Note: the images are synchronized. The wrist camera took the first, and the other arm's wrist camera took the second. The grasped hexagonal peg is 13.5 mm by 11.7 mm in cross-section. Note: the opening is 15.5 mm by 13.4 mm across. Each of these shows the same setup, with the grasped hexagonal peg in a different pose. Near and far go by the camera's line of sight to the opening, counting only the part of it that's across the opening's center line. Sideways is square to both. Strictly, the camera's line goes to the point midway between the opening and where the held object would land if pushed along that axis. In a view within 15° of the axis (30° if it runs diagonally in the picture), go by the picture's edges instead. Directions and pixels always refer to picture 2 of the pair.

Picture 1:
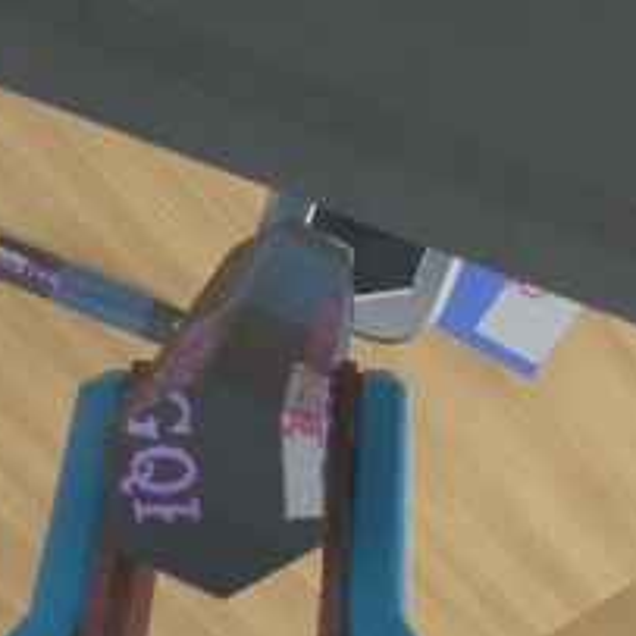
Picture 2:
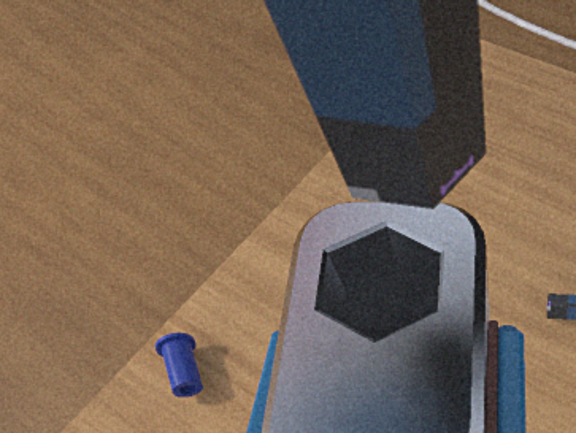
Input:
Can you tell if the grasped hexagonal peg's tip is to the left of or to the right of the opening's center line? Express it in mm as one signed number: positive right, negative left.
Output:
6.0
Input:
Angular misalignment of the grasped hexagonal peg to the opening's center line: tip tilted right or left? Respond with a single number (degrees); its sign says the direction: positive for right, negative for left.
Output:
2
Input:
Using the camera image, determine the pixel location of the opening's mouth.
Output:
[380, 278]

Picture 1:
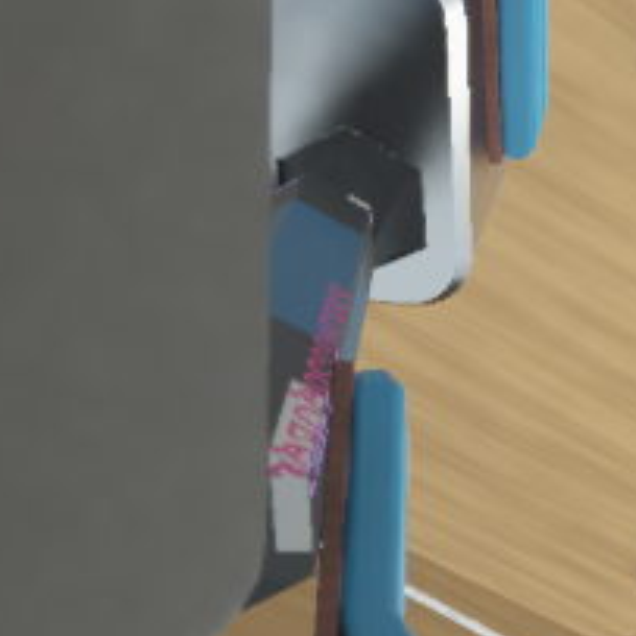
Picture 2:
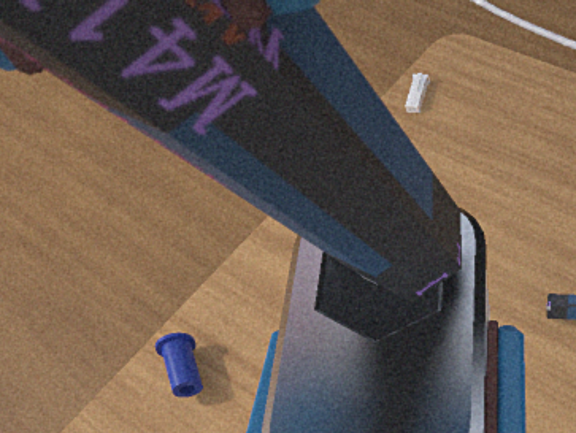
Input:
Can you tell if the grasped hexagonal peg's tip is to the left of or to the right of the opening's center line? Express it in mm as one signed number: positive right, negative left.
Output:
4.5
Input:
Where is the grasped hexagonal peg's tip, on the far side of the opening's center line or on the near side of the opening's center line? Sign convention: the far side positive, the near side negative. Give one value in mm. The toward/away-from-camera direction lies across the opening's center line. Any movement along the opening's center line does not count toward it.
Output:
1.8
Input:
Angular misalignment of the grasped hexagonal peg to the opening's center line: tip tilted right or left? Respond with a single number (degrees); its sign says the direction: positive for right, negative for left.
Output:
17
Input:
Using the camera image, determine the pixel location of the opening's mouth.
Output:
[380, 278]

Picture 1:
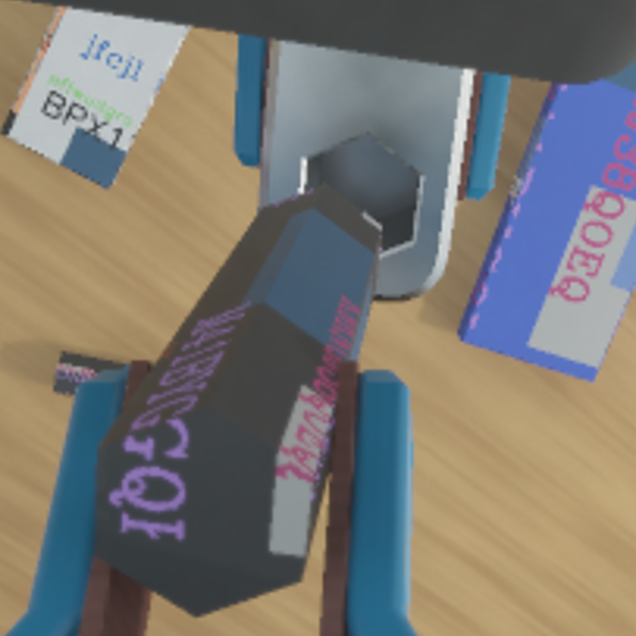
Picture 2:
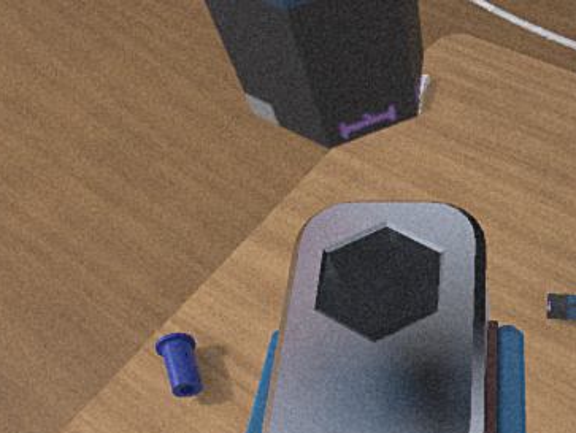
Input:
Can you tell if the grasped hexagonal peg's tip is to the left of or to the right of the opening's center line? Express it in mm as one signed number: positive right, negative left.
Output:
2.1
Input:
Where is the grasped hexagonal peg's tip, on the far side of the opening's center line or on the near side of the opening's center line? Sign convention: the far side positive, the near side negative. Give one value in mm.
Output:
-0.8
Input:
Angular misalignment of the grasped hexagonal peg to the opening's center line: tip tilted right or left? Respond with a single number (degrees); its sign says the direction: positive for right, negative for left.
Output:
-2
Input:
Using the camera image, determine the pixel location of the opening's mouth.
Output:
[380, 278]

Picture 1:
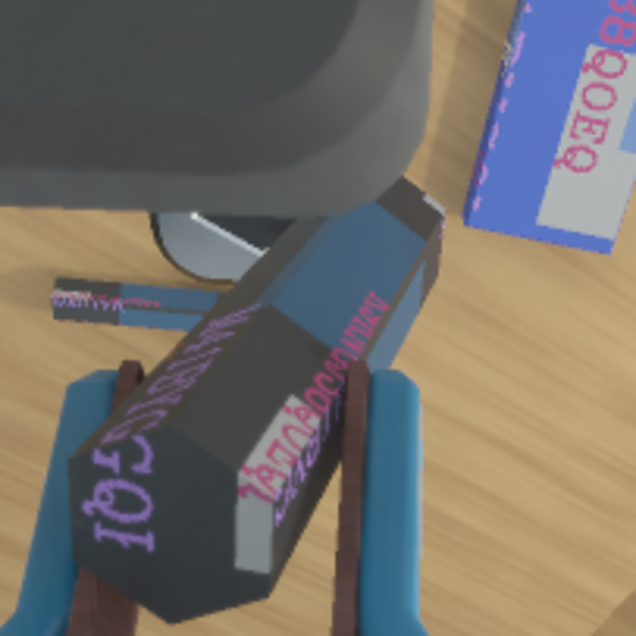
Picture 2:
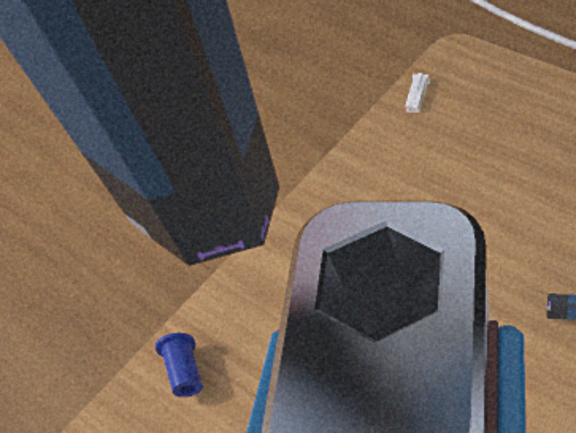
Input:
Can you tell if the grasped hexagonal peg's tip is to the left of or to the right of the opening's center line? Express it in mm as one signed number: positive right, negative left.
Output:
-12.1
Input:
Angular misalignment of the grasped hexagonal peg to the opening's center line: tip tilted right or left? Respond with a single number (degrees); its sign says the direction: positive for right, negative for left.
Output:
-7
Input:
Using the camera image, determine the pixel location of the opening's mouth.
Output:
[380, 278]
